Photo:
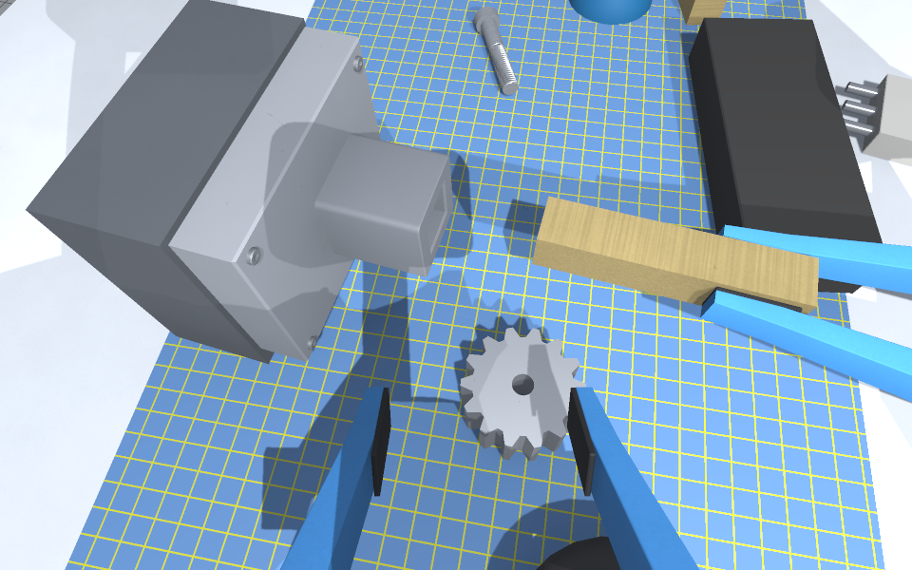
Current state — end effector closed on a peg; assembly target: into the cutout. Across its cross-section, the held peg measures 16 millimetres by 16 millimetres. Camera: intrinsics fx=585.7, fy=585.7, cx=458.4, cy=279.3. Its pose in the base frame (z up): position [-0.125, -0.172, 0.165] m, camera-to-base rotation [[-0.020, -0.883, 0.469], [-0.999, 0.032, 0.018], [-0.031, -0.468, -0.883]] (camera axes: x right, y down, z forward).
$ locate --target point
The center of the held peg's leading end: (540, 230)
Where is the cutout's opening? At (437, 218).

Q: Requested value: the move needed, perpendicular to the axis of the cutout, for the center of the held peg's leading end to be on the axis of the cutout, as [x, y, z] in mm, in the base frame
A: [-2.1, 0.7, -3.7]

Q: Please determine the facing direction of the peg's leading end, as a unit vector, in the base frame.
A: [0.31, 0.95, 0.01]

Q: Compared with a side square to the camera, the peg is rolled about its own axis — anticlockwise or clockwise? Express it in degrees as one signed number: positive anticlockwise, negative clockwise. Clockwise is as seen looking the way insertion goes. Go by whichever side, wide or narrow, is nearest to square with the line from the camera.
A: -31

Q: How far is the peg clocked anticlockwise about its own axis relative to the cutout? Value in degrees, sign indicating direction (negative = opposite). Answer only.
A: 2

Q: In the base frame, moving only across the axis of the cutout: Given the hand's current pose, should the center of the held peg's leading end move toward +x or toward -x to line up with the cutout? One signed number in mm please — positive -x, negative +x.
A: 2.1

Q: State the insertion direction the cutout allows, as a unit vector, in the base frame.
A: [0.32, 0.95, 0.00]

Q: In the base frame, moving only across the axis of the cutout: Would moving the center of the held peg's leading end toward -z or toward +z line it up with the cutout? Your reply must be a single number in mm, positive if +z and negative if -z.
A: -3.7

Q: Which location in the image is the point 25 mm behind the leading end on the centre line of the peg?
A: (618, 249)

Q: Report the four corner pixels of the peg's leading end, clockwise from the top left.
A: (548, 196), (543, 223), (532, 263), (536, 239)

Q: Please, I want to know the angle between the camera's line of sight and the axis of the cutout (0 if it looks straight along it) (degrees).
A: 77

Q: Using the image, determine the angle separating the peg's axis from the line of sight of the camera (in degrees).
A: 88

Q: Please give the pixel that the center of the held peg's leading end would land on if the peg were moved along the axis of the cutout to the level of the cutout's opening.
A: (439, 206)

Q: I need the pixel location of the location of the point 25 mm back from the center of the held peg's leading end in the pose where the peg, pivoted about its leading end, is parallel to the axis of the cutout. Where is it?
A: (618, 249)
